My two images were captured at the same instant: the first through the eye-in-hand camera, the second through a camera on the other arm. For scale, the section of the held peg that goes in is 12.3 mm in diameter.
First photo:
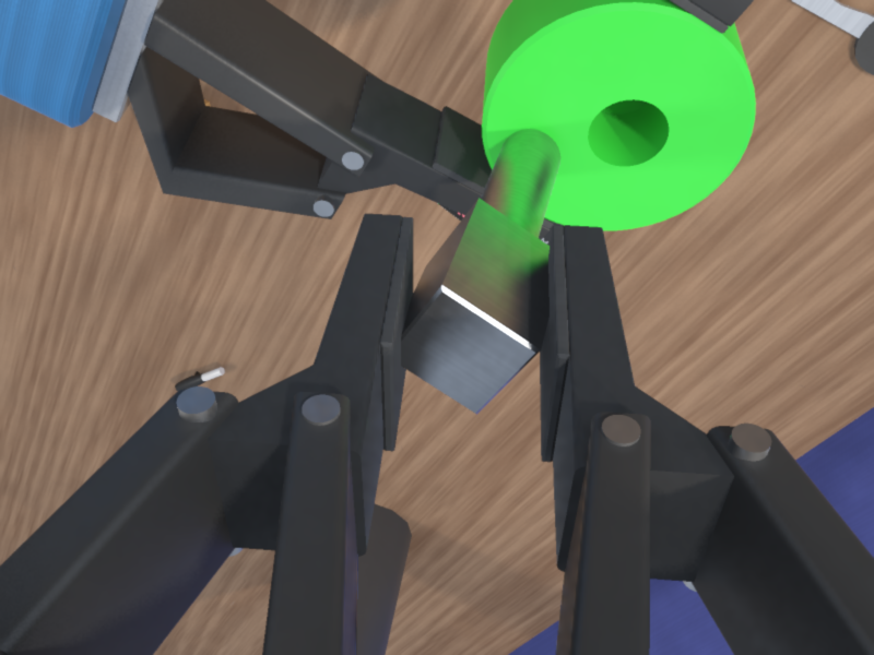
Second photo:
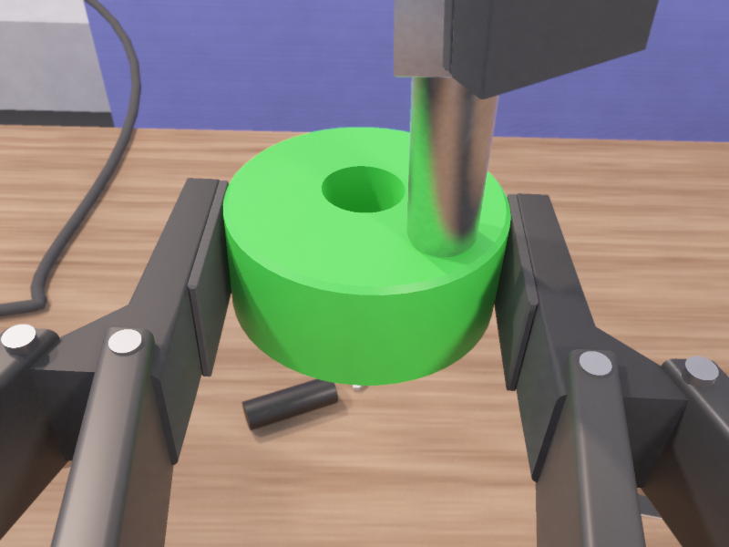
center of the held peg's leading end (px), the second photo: (442, 229)
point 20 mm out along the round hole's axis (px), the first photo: (635, 197)
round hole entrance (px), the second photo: (363, 188)
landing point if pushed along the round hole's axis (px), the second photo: (441, 236)
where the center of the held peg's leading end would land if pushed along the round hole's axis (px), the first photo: (530, 152)
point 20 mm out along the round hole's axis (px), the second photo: (367, 90)
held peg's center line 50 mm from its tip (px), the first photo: (480, 297)

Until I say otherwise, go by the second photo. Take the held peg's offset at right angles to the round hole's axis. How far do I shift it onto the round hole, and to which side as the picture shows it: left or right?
14.7 mm to the left

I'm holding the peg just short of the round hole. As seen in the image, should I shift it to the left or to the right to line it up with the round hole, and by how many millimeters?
To the left, 14.7 mm

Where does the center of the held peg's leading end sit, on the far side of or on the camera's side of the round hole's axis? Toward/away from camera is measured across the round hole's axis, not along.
camera's side

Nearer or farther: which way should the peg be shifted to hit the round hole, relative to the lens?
Farther
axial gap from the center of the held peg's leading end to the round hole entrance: 0.0015 m

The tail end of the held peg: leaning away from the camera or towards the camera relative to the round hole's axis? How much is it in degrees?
towards, 13 degrees
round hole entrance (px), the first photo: (628, 134)

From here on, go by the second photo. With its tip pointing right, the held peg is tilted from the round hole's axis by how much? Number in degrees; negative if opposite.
2

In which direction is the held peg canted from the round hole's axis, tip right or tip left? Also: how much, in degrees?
right, 2 degrees
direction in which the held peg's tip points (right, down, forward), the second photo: [0.02, 0.60, 0.80]
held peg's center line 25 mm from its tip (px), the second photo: (452, 117)
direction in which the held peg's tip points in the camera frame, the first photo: [0.24, -0.60, 0.77]
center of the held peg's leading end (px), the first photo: (530, 157)
